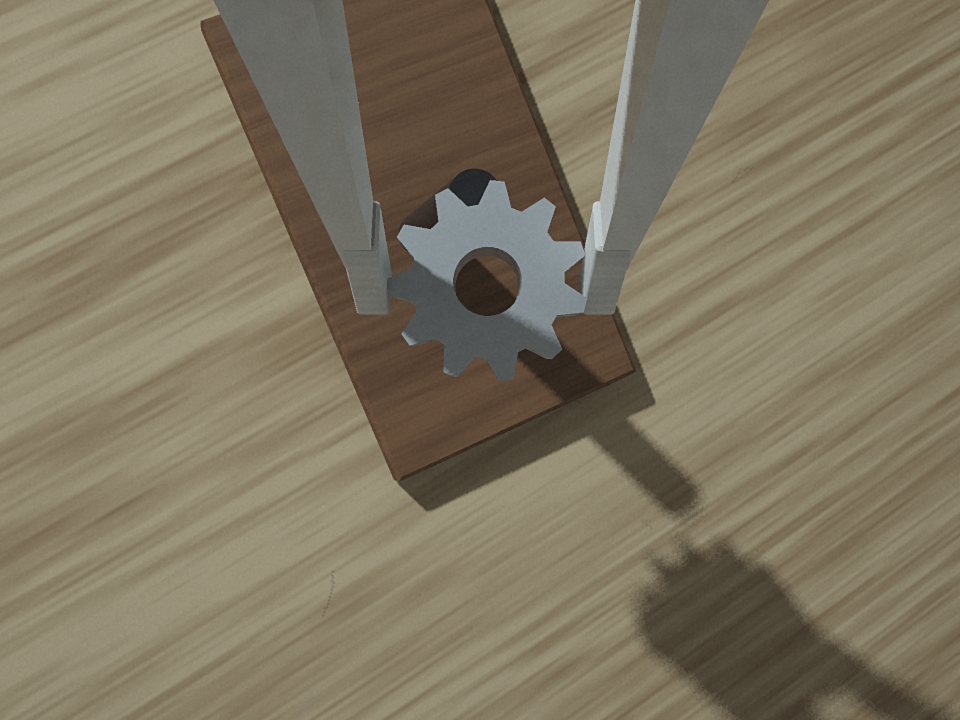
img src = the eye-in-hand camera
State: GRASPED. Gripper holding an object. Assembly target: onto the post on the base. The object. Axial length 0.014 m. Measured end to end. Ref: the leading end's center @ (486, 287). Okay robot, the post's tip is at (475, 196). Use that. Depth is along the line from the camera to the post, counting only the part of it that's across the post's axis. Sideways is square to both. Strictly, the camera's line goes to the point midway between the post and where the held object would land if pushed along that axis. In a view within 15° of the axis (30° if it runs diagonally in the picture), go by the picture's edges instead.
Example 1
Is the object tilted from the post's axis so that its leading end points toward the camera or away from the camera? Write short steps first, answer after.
Leading end at (486, 287)
10 mm back along its center line: (487, 283)
If it were straight, that would be at (503, 282)
The difference has a component of 14.7 px toward the camera
At about 6.31 px/mm, that's 14.7 / 6.31 = 2.3 mm
Its tail end leans asin(2.3 / 10) = 13° that way, so its leading end points away from the camera
Final answer: Away
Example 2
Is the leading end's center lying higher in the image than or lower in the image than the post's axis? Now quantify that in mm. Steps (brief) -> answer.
Leading end at (486, 287), post at (475, 196)
Gap along the axis ≈ 7.4 mm
Pushed straight on, it lands at (475, 290)
Its miss has a component of 84.3 px down in the image
Scale that way ≈ 5.93 px/mm
Offset = 84.3 / 5.93 = 14.2 mm
Final answer: 14.2 mm lower
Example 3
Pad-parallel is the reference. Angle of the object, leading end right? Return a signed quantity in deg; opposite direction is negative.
0
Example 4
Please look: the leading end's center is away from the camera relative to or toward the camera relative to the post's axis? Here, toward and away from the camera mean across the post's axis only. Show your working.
Leading end at (486, 287), post at (475, 196)
Gap along the axis ≈ 7.4 mm
Pushed straight on, it lands at (475, 290)
Its miss has a component of 41.6 px toward the camera
Scale that way ≈ 5.67 px/mm
Offset = 41.6 / 5.67 = 7.3 mm
Final answer: Toward
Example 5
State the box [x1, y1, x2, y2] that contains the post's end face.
[448, 168, 502, 224]
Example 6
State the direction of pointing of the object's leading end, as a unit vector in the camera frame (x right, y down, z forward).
[0.00, -0.01, 1.00]
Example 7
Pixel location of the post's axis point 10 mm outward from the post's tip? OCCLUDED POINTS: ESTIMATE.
(491, 186)
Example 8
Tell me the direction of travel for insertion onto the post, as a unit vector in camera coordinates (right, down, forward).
[-0.25, 0.01, 0.97]
